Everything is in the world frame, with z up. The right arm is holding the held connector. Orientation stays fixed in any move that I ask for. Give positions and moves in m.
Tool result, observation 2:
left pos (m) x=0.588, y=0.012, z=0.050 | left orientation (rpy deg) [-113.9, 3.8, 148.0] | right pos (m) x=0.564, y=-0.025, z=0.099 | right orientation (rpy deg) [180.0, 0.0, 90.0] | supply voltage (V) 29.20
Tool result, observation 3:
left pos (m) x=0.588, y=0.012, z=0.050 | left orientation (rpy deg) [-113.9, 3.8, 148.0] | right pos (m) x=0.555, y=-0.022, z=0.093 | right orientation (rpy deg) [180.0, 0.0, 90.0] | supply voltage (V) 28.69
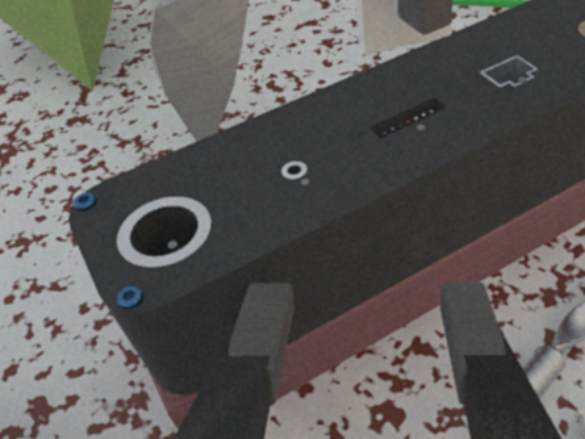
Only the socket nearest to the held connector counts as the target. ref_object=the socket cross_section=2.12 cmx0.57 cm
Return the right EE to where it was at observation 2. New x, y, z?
x=0.564, y=-0.025, z=0.099

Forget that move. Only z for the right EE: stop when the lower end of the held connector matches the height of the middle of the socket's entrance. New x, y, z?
x=0.555, y=-0.022, z=0.068
